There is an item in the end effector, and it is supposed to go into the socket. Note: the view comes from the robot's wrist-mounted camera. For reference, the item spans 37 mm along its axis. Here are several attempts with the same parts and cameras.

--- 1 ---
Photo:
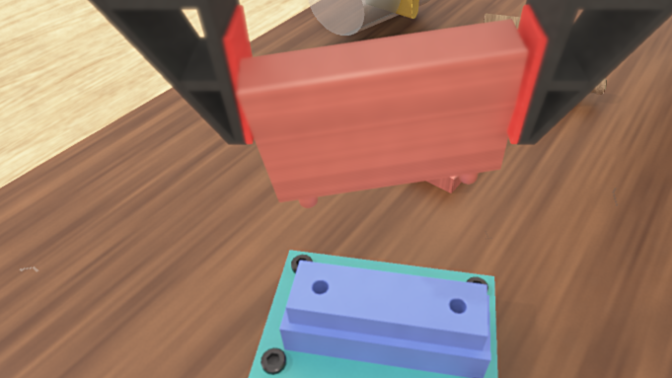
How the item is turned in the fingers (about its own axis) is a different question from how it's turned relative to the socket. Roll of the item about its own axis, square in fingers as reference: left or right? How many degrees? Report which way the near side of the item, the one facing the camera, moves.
right, 7°

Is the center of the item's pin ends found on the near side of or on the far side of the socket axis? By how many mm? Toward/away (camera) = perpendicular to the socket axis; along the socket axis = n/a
far side, 7.2 mm

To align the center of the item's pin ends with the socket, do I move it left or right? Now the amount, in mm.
right, 1.4 mm

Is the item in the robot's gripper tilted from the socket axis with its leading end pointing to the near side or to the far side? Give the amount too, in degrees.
far side, 9°

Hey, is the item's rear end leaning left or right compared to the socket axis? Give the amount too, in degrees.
left, 4°

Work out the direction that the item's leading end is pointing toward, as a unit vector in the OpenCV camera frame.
[0.08, 0.59, 0.81]

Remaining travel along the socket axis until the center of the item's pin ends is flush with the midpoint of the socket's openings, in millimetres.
30.7 mm

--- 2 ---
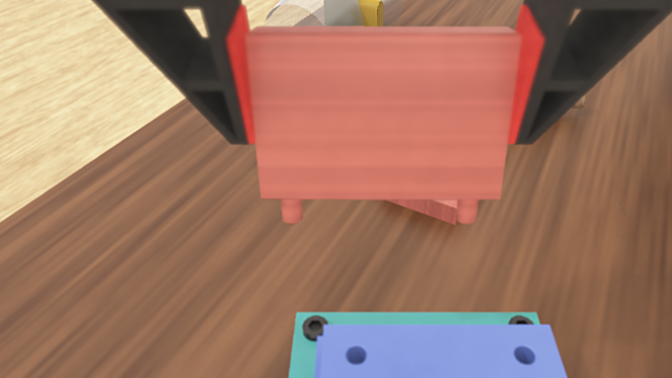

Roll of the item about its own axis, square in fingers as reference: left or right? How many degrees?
0°

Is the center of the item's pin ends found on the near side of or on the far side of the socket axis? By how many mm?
far side, 13.9 mm

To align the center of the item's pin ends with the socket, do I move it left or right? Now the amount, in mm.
right, 15.0 mm

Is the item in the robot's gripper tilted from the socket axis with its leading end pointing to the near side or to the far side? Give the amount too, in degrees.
near side, 15°

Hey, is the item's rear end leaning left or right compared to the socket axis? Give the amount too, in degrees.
left, 2°

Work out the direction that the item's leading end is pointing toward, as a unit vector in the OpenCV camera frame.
[0.00, 0.91, 0.42]

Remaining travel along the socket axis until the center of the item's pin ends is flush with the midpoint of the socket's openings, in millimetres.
22.7 mm

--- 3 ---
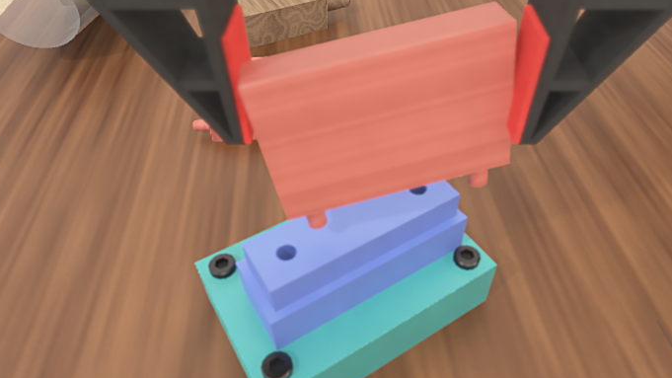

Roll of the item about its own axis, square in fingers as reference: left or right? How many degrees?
right, 12°

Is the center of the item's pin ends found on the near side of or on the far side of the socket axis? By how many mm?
near side, 1.9 mm

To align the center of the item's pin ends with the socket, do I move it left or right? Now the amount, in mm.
left, 9.2 mm

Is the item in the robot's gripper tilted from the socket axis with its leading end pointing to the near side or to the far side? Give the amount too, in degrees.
near side, 2°

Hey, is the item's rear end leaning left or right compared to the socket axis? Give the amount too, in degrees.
left, 9°

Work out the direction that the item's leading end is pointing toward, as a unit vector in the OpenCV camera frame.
[0.16, 0.73, 0.66]

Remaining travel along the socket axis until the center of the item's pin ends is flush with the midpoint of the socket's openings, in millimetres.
7.4 mm
